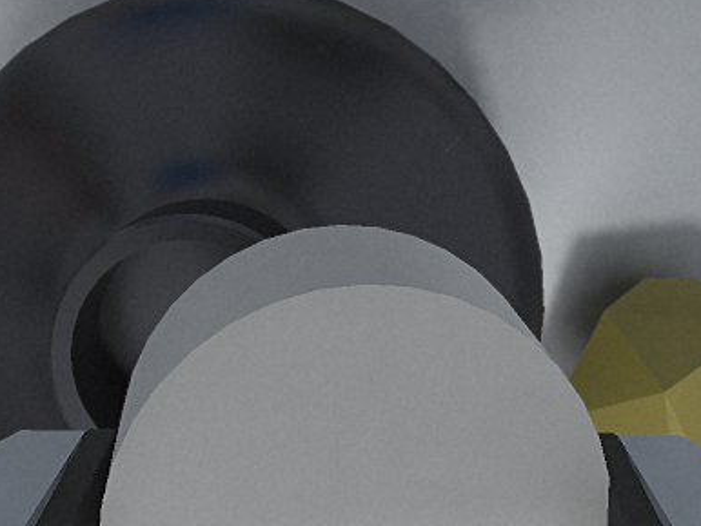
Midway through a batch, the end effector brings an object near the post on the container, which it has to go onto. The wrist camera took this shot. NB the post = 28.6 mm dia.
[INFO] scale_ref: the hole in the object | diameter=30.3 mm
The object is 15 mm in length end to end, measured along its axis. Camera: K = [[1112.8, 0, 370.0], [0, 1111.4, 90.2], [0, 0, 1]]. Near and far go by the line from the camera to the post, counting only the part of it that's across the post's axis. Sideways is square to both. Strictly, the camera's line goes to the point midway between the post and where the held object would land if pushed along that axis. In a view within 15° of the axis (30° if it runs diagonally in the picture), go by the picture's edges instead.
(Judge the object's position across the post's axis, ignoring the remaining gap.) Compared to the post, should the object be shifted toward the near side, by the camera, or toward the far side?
Toward the far side, 7 mm.
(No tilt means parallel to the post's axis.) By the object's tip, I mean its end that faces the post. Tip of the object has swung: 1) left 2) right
1
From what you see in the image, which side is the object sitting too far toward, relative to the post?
The right
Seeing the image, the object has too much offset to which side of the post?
The right
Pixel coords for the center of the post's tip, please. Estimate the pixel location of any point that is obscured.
(186, 355)
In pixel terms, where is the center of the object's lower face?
(338, 431)
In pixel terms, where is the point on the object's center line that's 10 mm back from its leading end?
(353, 494)
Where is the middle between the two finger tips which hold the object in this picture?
(351, 466)
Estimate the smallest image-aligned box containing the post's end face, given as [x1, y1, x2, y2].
[51, 220, 322, 489]
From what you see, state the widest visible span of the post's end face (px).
273 px
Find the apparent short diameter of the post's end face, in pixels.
267 px
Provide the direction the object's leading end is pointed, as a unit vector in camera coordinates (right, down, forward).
[-0.13, -0.13, 0.98]
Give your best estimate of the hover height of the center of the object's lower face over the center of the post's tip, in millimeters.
25 mm
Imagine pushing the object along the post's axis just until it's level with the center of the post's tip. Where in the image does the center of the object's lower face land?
(350, 343)
